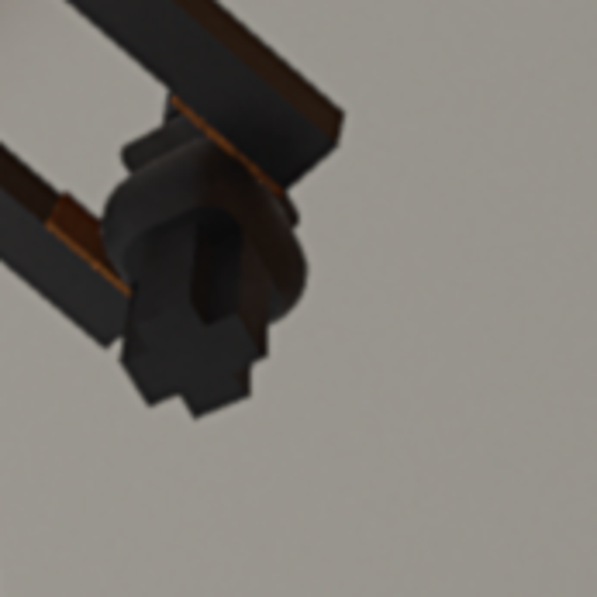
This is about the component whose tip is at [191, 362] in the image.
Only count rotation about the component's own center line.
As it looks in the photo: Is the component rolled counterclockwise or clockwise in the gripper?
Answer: clockwise
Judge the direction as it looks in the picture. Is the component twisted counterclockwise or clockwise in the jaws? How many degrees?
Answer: 19° clockwise
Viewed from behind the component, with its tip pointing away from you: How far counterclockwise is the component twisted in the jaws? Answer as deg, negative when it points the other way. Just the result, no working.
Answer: 19
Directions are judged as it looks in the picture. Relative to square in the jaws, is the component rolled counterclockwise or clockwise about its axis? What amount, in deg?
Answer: 19° clockwise
